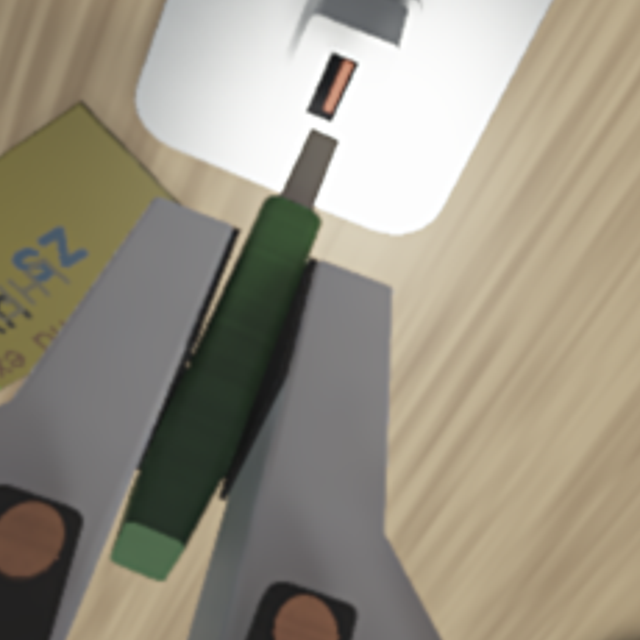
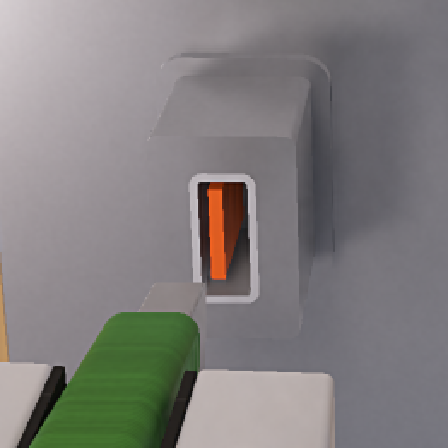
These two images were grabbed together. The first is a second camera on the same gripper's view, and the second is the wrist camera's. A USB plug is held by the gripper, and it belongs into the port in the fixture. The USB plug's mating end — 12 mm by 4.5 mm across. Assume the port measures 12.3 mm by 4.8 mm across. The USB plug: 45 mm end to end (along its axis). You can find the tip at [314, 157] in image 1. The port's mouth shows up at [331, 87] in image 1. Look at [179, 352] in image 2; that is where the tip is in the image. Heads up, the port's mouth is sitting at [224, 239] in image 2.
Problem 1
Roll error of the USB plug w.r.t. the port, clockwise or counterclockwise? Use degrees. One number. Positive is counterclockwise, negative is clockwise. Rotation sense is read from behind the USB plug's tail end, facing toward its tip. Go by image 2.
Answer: -1
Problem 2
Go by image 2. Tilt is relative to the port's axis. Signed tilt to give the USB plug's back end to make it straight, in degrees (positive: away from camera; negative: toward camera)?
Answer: +14°
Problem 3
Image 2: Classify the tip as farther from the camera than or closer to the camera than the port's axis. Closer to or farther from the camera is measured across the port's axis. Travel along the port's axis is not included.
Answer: farther
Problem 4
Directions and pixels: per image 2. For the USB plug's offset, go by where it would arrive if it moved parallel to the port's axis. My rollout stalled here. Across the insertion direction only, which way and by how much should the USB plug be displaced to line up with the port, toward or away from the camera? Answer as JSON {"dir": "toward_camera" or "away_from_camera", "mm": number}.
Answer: {"dir": "toward_camera", "mm": 0.8}
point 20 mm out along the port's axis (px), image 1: [299, 173]
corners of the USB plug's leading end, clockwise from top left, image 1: [311, 124], [342, 138], [317, 188], [287, 175]
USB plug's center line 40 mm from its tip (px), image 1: [171, 493]
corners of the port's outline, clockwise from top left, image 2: [197, 181], [247, 181], [251, 295], [202, 295]
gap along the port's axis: 16.6 mm
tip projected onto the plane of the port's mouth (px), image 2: [214, 243]
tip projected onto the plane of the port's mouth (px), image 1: [338, 87]
